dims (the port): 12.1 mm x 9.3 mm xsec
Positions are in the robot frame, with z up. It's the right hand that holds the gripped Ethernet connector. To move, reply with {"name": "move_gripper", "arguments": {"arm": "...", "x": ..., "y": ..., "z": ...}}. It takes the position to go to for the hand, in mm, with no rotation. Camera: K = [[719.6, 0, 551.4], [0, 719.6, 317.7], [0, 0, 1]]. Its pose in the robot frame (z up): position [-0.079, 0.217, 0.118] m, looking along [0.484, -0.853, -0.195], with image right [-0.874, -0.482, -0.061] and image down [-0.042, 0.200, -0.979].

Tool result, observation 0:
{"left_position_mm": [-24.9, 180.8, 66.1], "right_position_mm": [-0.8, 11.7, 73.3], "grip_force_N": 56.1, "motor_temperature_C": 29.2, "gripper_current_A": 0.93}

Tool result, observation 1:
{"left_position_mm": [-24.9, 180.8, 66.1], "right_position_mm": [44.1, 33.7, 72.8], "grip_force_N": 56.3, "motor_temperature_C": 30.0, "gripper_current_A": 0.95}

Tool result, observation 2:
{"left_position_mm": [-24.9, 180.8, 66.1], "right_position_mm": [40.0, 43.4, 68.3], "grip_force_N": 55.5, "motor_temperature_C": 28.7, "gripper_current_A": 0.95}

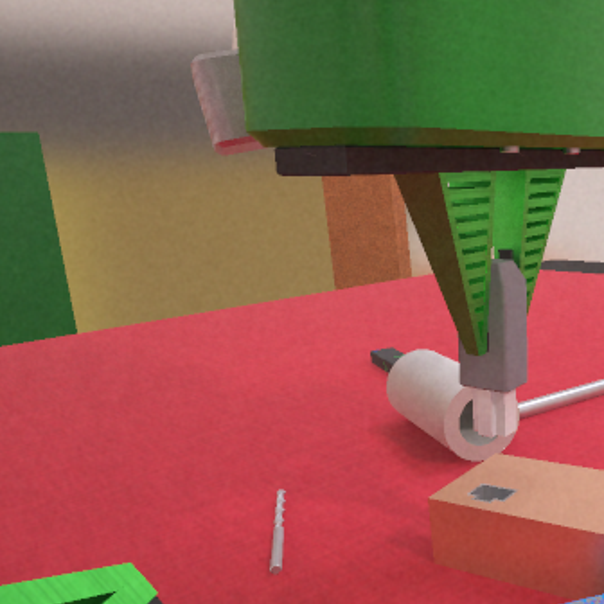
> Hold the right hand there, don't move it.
{"name": "move_gripper", "arguments": {"arm": "right", "x": 40.0, "y": 43.4, "z": 68.3}}
